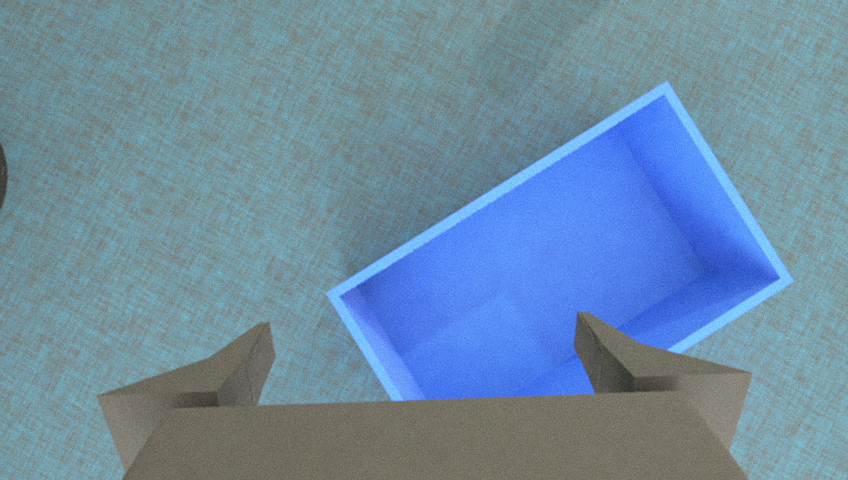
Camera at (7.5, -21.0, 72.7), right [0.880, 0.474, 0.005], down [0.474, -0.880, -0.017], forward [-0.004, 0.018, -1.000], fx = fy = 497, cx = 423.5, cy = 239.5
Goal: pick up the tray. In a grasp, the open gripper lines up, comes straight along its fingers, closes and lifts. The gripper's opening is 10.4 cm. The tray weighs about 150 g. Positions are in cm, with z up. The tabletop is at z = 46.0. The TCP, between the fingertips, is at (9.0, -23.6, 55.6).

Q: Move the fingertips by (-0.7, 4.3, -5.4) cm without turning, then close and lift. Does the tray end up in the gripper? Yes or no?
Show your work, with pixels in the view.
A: Open fingertips: (339, 225) and (568, 218)
Their height above the table: 4.1 cm
Way in: clear.
The fingers overlap it by 2.2 cm from their tips.
Width at the pads: 4.6 cm
Once gripped, the pads press on it head-on.
Weight: about 150 g
Center of mass: (539, 281)
The pads can hold that.
Answer: Yes
